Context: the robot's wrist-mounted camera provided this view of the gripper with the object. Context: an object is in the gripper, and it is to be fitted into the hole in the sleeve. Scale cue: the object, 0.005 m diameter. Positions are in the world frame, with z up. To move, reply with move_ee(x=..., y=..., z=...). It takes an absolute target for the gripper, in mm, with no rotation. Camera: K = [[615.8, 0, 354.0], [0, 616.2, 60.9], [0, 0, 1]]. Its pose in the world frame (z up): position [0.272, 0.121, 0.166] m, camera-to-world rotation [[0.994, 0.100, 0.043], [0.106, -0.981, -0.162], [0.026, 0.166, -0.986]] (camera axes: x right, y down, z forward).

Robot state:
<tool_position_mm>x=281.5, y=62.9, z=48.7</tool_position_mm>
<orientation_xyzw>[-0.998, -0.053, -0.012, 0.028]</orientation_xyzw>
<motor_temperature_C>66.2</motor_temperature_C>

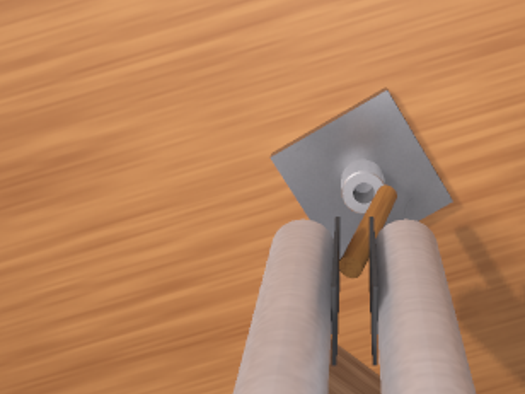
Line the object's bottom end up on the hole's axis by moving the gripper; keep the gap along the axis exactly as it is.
move_ee(x=277.0, y=58.0, z=48.7)

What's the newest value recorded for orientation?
[-0.998, -0.053, -0.012, 0.028]
